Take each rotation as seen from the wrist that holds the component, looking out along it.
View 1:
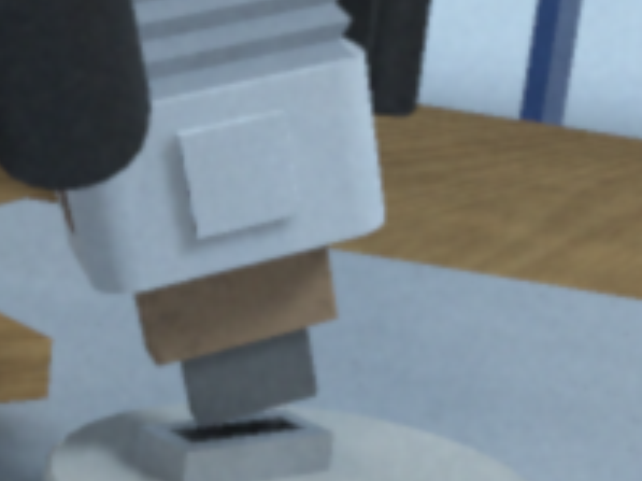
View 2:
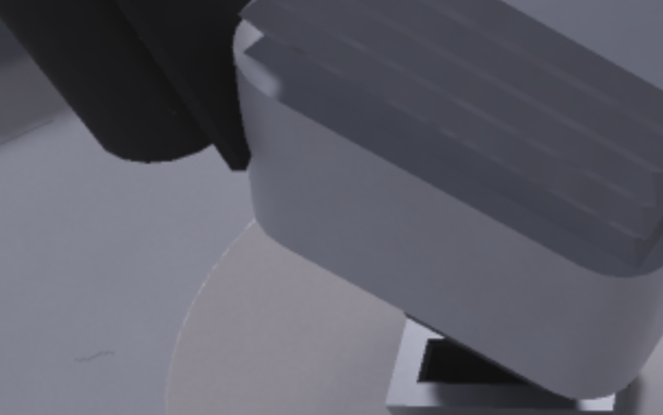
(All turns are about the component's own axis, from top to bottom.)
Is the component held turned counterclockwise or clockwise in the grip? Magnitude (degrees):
21° clockwise
